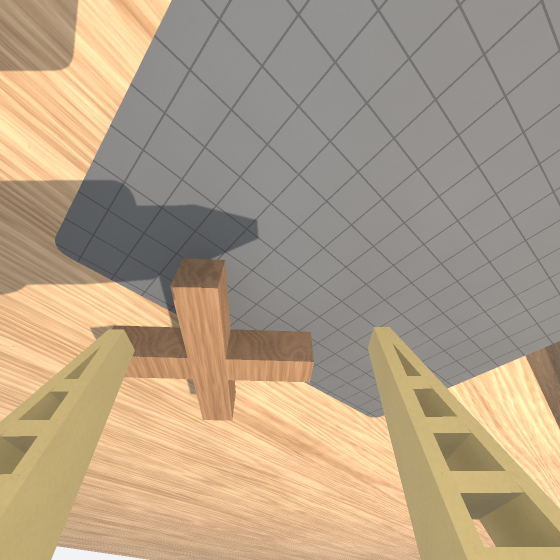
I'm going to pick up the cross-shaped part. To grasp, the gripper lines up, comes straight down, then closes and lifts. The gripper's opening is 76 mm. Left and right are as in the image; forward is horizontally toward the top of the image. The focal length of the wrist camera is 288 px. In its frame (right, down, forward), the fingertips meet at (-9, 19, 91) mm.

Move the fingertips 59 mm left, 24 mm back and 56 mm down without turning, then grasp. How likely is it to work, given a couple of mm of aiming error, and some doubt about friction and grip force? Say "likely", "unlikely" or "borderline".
borderline
